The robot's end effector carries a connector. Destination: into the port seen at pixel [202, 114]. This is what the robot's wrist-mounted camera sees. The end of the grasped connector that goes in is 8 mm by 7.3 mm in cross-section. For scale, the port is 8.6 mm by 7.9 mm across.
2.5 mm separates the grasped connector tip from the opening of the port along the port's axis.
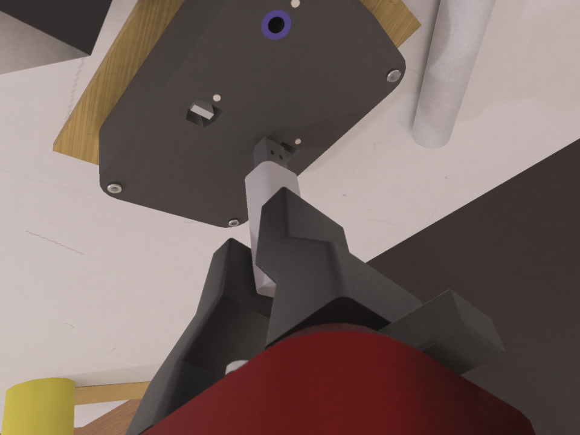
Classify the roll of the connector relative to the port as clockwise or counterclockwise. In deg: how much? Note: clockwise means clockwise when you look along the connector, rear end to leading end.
Counterclockwise, 1 deg
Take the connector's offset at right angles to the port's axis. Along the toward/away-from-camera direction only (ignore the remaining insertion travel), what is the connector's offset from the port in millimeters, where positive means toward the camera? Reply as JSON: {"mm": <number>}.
{"mm": -17.3}
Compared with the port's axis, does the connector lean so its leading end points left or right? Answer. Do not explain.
Right
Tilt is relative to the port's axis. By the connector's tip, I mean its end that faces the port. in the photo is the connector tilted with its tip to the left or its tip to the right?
right
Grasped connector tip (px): (267, 148)
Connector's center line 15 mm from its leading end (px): (272, 184)
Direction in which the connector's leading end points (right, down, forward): [-0.14, -0.82, 0.56]
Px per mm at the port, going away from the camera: 2.9
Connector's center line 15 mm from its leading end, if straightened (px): (278, 183)
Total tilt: 8 deg
